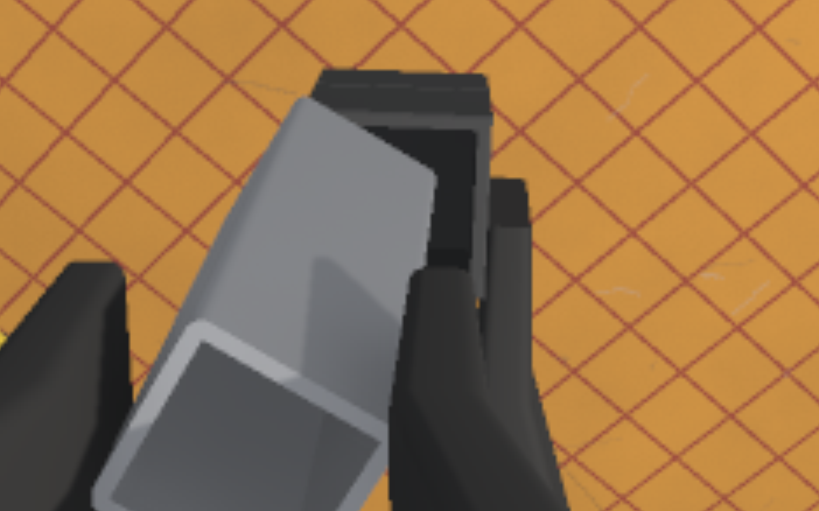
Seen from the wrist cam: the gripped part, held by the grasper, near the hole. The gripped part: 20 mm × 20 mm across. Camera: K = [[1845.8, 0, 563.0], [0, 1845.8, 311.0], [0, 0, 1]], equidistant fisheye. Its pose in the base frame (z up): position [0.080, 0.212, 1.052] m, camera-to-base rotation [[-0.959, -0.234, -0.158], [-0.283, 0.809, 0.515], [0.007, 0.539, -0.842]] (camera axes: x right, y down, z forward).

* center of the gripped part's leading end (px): (329, 200)
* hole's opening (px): (394, 205)
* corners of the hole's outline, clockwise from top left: (316, 124), (477, 130), (470, 286), (312, 279)
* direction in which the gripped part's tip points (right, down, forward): [-0.03, -0.33, 0.94]
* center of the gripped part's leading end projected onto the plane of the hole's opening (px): (333, 186)
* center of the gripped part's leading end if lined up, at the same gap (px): (392, 220)

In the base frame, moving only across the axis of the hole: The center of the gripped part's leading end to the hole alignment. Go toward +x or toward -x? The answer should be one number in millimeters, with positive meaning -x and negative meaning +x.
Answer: 8.1

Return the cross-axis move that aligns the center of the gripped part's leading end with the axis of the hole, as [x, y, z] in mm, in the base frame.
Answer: [-8.1, 0.4, 0.4]

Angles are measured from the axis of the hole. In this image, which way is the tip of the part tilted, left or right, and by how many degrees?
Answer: Right, 2 degrees

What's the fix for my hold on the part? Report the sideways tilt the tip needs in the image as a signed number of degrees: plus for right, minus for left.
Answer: -2°

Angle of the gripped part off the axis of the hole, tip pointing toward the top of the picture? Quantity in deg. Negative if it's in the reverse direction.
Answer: 4

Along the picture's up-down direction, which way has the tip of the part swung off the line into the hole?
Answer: Upward

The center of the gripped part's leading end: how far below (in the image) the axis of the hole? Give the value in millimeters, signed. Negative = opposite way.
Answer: -2.7

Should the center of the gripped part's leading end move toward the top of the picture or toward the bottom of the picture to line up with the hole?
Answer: down

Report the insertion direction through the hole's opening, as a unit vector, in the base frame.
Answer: [-0.03, 0.29, -0.96]

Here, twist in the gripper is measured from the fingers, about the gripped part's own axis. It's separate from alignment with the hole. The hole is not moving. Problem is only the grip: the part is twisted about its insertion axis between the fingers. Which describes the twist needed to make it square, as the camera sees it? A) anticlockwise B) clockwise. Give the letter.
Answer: A

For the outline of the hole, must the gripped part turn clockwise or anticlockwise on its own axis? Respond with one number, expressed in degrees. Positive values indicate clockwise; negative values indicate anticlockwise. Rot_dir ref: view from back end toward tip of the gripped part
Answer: -29

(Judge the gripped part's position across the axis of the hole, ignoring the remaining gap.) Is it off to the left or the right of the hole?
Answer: left

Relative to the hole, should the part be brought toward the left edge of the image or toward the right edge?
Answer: It should be brought toward the right edge.
